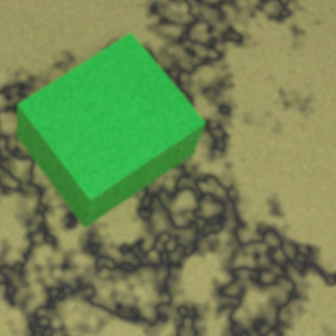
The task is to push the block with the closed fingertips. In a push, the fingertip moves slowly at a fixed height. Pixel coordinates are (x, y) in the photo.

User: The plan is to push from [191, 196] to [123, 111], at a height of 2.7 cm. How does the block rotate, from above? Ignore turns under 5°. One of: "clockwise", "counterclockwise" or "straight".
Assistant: counterclockwise
